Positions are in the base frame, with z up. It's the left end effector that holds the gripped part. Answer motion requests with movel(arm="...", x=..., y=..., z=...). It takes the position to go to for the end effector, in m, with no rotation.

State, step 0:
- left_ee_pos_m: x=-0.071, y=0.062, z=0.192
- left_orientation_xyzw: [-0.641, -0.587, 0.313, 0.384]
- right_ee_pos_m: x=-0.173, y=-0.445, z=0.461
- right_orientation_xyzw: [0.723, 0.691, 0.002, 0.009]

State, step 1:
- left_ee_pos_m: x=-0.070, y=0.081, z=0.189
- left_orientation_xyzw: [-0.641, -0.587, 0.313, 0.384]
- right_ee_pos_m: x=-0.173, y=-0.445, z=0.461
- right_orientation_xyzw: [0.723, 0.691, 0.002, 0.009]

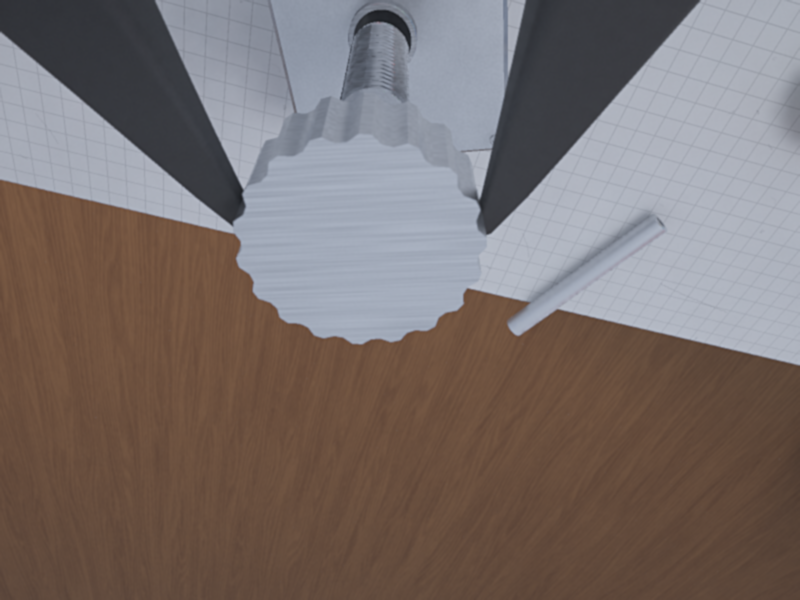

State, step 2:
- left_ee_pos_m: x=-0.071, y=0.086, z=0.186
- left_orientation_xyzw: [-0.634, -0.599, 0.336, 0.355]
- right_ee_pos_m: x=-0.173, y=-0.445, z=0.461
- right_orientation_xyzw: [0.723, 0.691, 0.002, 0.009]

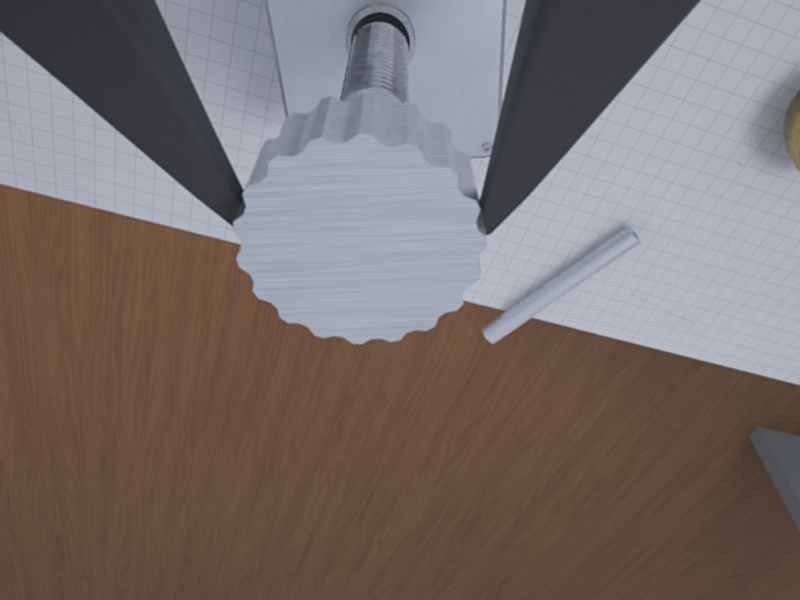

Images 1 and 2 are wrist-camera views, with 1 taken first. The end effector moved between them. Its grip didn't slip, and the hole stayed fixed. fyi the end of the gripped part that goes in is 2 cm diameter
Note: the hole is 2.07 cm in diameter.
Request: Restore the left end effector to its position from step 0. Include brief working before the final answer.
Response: Now at x=-0.071, y=0.086, z=0.186
Move by x=0.000, y=-0.024, z=0.006
x: -0.071 + 0.000 = -0.071
y: 0.086 - 0.024 = 0.062
z: 0.186 + 0.006 = 0.192
=> movel(arm="left", x=-0.071, y=0.062, z=0.192)
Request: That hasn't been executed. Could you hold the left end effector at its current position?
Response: movel(arm="left", x=-0.071, y=0.086, z=0.186)
